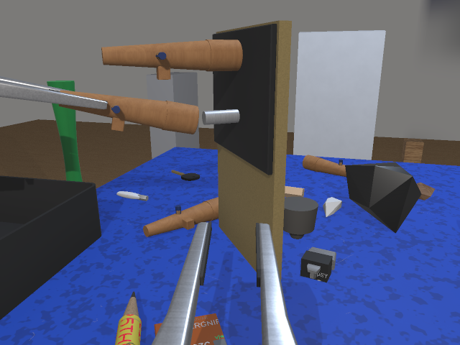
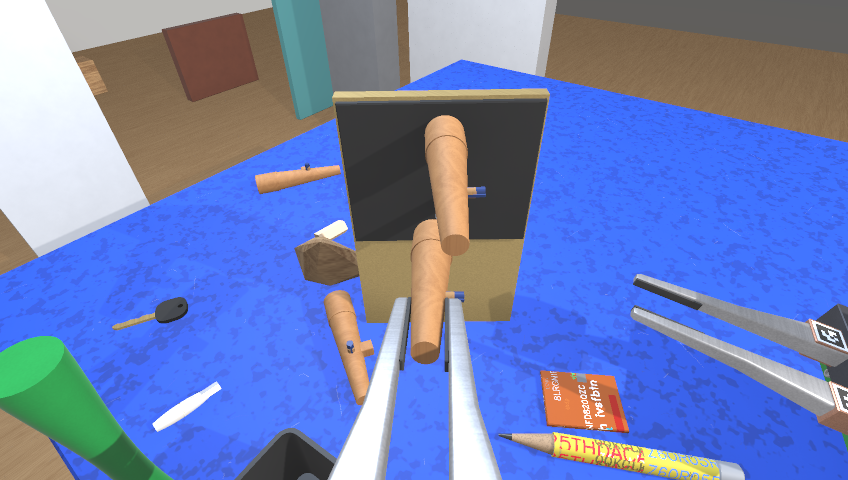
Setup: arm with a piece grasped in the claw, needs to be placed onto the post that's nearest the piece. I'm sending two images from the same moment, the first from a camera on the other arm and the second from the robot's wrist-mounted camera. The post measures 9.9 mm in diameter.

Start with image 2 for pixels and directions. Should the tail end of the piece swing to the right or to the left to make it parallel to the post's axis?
Right
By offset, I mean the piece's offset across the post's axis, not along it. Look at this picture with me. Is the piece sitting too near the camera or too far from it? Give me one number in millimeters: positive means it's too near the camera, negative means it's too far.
-2 mm
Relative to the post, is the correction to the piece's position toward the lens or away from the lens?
Toward the lens
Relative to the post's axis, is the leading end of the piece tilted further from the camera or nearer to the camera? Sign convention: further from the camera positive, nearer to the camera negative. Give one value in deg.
+12
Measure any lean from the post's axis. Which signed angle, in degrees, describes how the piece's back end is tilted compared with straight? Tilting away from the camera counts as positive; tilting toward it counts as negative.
-12°
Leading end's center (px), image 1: [195, 120]
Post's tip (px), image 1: [204, 118]
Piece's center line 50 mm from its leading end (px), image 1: [125, 108]
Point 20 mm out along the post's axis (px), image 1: [176, 119]
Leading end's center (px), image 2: [432, 236]
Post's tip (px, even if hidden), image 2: [445, 227]
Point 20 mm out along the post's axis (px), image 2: [446, 251]
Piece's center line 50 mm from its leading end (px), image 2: [429, 287]
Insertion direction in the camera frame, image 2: [-0.01, -0.64, 0.77]
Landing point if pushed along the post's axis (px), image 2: [432, 231]
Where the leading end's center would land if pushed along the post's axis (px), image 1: [201, 119]
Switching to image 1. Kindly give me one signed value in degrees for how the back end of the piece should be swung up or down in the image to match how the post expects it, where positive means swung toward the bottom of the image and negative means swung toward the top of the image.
+13°
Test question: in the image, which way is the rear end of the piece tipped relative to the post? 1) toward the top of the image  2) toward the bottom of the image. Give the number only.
1
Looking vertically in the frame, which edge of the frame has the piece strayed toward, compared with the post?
The bottom edge
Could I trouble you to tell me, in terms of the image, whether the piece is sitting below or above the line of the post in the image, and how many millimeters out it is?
Below, 1 mm
